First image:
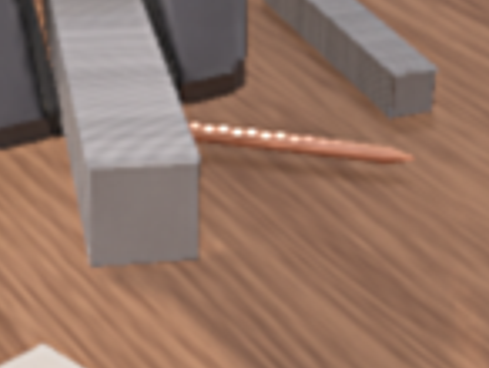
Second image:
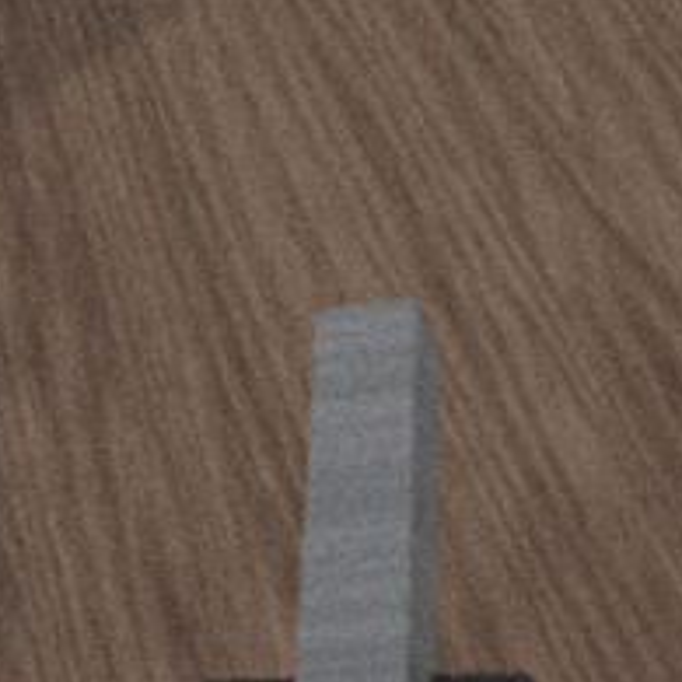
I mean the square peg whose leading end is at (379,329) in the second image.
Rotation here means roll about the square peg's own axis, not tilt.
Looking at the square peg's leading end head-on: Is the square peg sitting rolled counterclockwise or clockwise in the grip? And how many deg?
clockwise, 11°
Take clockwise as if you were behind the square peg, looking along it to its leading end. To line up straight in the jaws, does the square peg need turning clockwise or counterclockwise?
clockwise
